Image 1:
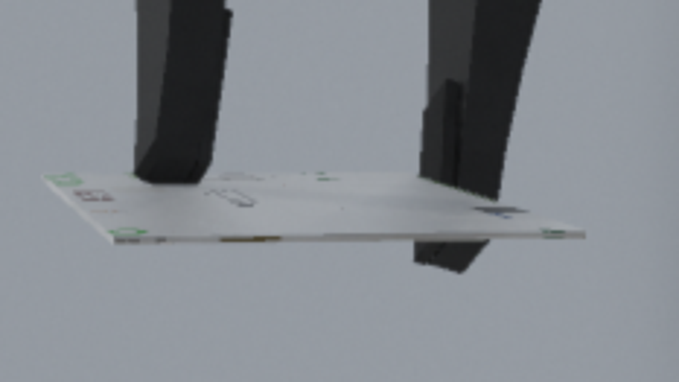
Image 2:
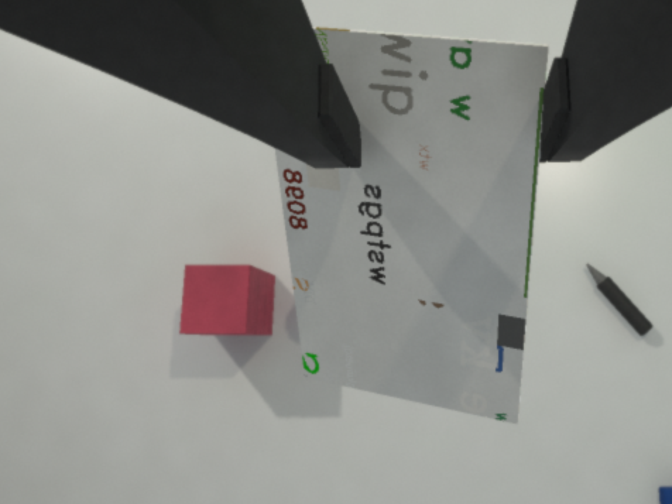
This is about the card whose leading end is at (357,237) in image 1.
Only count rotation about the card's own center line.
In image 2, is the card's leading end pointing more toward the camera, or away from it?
away
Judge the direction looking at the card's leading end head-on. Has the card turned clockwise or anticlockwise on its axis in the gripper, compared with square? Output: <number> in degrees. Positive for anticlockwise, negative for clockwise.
17
